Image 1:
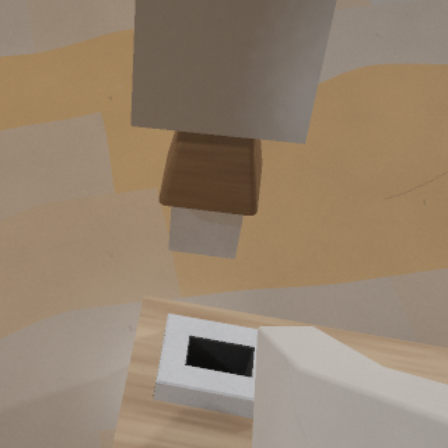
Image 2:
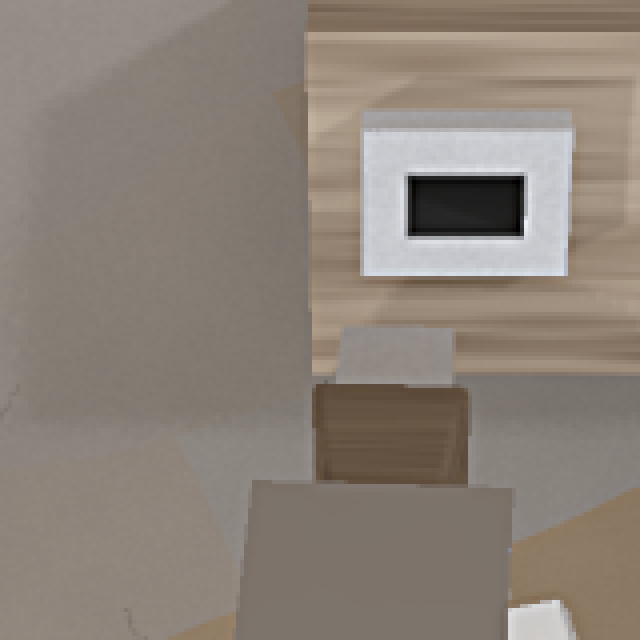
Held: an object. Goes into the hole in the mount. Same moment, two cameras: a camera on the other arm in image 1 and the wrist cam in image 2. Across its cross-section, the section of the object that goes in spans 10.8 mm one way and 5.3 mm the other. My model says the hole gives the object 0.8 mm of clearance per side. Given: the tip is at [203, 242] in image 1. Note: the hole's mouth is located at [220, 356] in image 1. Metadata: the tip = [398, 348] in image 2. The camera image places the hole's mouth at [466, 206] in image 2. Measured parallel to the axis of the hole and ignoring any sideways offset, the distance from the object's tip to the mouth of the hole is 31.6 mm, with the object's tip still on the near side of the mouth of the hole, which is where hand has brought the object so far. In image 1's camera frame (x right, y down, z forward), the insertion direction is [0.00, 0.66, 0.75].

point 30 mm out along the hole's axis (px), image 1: [248, 251]
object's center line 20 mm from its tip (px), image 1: [214, 157]
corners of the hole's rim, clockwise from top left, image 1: [190, 336], [253, 347], [250, 376], [186, 364]
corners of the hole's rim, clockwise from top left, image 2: [409, 176], [523, 176], [521, 234], [409, 234]
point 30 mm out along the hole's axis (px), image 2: [476, 328]
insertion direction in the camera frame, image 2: [0.00, -0.52, 0.85]
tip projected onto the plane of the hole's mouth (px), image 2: [396, 216]
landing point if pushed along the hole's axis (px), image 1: [180, 354]

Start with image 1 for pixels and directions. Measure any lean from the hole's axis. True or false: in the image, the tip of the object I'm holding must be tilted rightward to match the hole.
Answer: False

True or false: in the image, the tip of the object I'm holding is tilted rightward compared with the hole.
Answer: True

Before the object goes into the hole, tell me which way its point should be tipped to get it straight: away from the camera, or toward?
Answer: Toward

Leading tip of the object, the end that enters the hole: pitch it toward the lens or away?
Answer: Toward the lens

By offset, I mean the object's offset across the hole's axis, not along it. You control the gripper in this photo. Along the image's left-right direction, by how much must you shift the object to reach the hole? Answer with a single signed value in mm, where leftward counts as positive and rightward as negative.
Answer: -7 mm

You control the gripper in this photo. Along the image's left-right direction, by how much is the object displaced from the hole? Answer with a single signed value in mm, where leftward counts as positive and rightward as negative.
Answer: +7 mm

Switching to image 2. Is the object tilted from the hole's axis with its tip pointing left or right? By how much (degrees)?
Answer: 3° right

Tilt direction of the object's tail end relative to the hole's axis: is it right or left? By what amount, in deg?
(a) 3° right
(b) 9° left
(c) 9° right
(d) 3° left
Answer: d
